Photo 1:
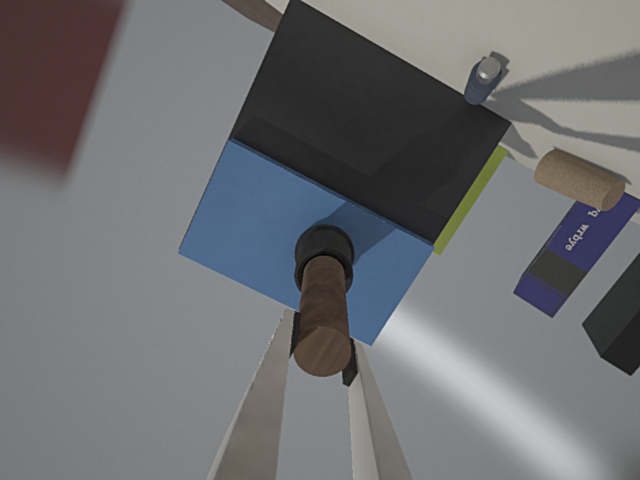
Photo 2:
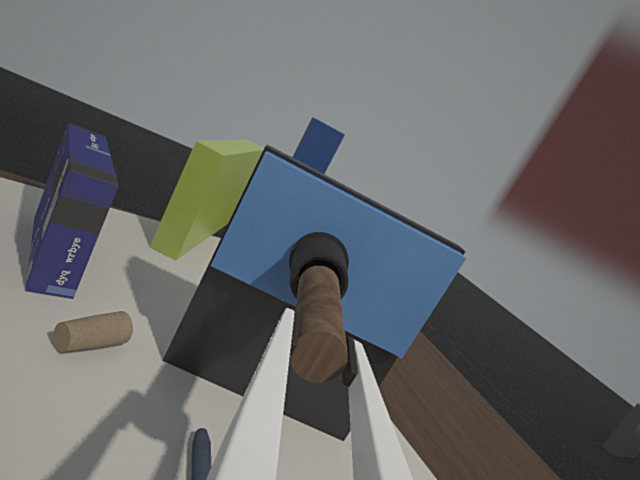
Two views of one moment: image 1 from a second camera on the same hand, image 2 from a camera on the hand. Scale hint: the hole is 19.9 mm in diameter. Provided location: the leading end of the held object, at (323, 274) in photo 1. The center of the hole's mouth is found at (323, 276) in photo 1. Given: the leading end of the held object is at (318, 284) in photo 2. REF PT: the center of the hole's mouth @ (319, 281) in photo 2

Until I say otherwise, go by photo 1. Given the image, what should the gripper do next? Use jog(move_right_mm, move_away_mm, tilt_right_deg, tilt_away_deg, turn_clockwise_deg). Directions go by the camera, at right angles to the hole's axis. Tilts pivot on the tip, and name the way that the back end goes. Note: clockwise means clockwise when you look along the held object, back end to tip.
jog(-0.1, 1.0, 0, 0, 0)
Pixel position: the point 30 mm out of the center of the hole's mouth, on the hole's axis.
(322, 306)
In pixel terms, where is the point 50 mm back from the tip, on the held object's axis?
(322, 332)
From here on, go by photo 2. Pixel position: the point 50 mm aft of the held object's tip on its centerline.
(318, 338)
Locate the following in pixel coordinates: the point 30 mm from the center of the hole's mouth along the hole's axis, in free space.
(319, 309)
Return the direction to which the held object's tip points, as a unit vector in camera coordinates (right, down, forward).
[0.00, -0.27, 0.96]
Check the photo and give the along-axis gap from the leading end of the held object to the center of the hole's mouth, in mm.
1.1 mm
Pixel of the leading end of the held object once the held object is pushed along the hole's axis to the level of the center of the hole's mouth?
(318, 284)
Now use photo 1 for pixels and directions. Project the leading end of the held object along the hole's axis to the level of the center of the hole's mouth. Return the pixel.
(324, 273)
